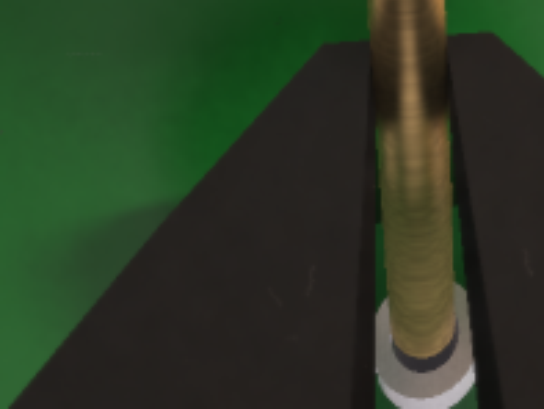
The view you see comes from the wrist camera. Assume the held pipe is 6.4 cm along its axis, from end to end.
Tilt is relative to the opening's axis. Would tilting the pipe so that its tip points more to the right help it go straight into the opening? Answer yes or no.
yes
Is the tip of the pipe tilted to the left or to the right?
The tip is tilted to the left.
